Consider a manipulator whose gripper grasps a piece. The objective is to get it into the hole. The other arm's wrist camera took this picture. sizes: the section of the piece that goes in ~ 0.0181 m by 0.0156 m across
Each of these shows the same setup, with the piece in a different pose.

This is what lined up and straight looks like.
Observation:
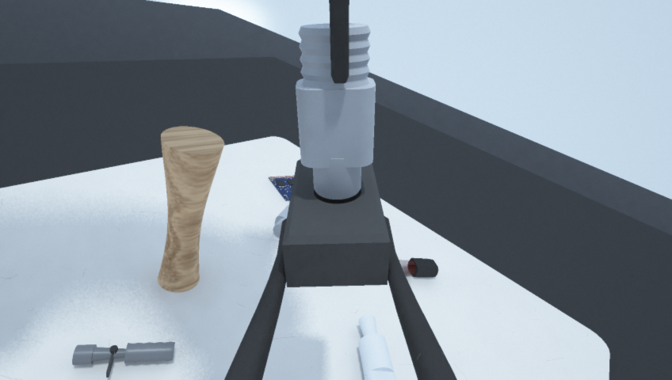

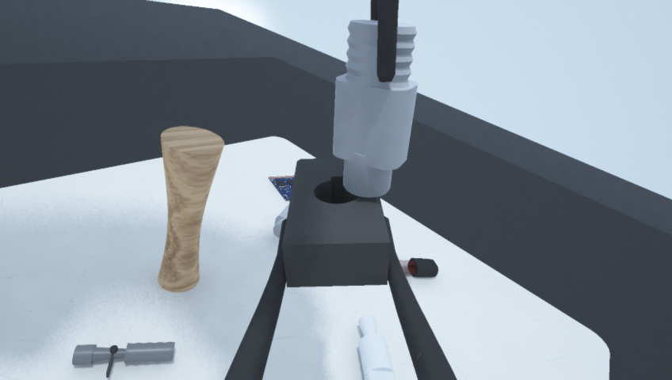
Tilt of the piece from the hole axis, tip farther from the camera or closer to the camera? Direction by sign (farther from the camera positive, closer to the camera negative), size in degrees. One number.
0

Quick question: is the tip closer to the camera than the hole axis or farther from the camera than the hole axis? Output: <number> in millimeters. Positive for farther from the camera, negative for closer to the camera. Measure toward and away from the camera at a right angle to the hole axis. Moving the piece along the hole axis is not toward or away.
+0.6

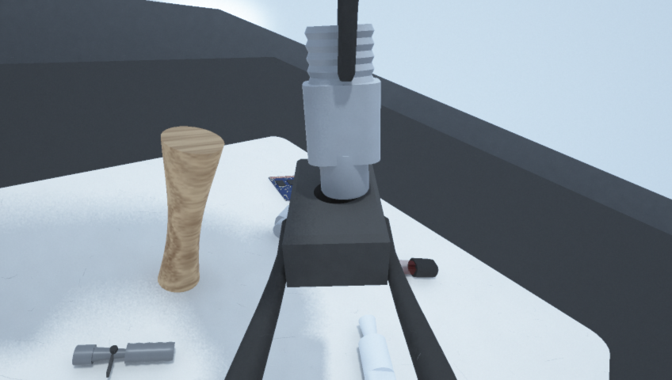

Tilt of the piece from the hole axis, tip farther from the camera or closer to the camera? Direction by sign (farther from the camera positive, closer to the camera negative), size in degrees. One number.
-6

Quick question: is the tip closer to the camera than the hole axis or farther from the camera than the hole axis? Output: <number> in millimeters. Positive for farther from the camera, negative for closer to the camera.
-1.3

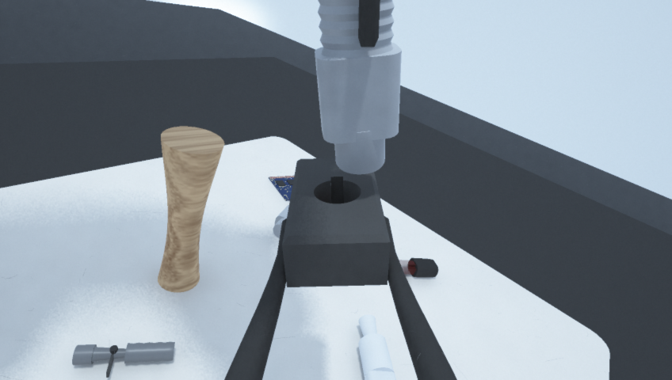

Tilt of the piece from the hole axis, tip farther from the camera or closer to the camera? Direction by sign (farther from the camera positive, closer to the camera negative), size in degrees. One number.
+5

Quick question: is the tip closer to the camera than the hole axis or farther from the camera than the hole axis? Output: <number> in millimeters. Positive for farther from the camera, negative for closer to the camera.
+0.3

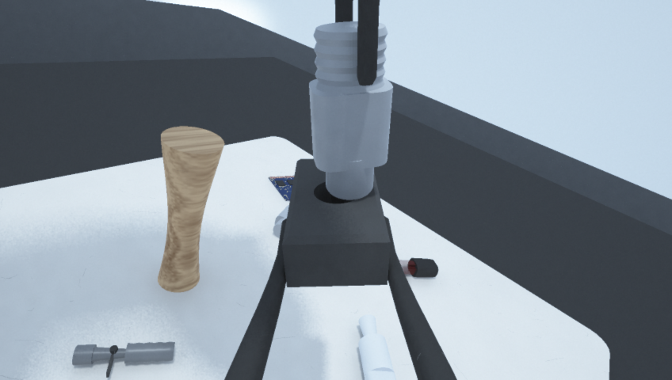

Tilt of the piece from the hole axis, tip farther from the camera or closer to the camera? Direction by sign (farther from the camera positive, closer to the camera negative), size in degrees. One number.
+6

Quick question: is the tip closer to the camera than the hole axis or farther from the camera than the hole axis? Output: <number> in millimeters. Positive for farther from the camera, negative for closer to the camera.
+0.3

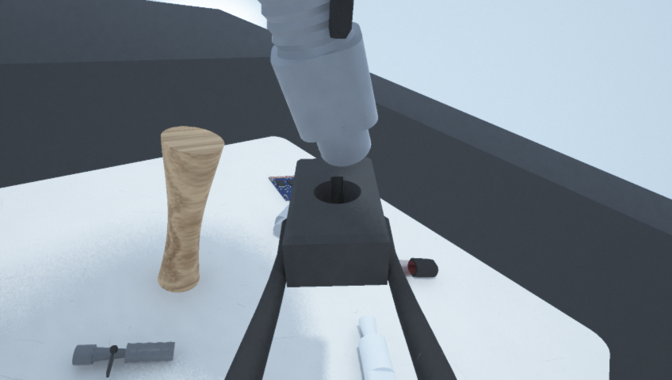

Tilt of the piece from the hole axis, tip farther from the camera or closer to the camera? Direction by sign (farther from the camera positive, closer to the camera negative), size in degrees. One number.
+17

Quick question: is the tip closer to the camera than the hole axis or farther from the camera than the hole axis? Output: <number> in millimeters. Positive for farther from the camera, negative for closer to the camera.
-2.6

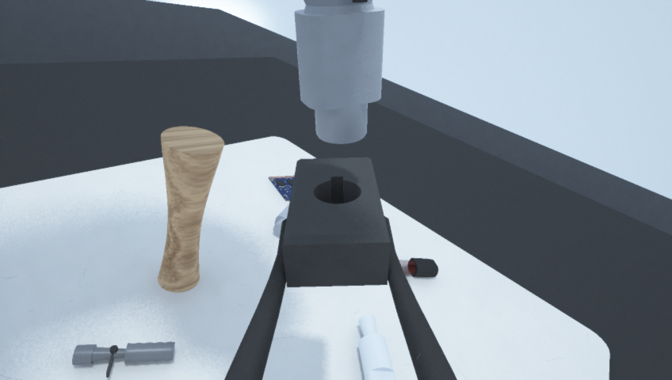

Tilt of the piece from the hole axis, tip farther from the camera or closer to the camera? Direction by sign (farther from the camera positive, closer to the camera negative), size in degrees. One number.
+3

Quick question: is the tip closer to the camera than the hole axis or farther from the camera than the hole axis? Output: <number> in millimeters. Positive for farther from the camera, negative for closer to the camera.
+0.9

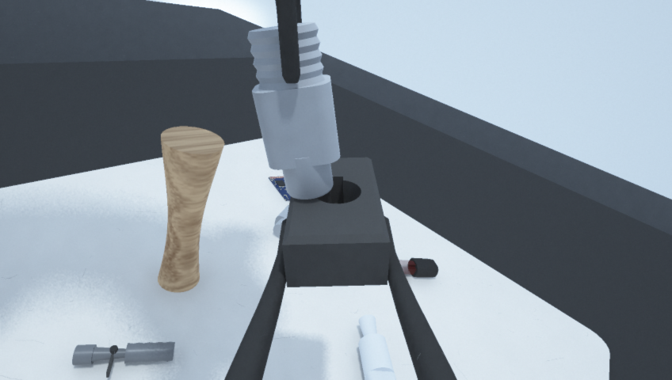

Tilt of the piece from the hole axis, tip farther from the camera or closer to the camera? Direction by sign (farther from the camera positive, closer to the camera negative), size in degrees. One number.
-2
